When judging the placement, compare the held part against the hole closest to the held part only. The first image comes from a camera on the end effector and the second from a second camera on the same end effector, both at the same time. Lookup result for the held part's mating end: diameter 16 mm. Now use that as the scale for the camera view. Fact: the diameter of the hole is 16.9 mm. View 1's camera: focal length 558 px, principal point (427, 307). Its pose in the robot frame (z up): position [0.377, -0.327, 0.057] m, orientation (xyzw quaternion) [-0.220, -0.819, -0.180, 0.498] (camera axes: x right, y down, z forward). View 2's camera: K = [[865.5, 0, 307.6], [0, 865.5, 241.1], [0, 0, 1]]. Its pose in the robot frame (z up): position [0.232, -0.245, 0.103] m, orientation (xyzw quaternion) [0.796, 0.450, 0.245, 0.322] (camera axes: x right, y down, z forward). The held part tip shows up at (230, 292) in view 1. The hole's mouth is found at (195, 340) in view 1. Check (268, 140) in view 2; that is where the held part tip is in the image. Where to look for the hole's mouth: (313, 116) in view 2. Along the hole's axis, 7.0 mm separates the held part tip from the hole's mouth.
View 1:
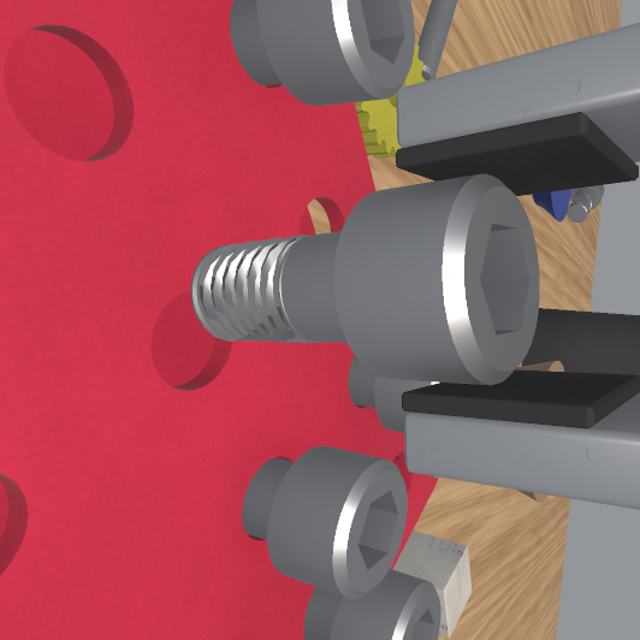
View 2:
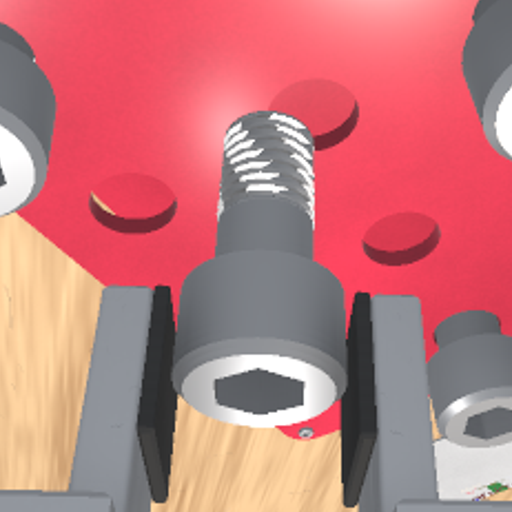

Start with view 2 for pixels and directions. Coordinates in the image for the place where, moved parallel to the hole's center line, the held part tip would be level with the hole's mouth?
(266, 115)
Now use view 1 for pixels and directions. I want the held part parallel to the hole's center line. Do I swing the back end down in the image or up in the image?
down
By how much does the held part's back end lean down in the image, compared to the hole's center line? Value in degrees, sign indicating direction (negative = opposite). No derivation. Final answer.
-5
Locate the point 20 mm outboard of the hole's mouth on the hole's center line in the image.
(288, 353)
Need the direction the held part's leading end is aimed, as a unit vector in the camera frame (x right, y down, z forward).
[-0.85, 0.02, 0.53]
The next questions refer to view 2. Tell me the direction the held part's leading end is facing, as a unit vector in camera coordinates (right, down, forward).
[0.00, -0.80, 0.61]
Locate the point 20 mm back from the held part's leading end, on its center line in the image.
(265, 231)
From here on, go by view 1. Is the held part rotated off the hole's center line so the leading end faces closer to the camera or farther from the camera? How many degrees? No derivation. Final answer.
6 deg farther
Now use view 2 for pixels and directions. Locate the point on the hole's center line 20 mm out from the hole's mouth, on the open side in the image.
(325, 193)
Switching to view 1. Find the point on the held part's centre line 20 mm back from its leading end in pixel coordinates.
(322, 288)
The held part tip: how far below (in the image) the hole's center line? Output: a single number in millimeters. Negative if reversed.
-8.5
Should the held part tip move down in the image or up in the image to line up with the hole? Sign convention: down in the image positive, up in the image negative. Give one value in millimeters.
8.5
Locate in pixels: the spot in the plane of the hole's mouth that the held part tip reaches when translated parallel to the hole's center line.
(199, 290)
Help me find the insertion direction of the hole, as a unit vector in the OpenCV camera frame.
[-0.89, -0.08, 0.44]
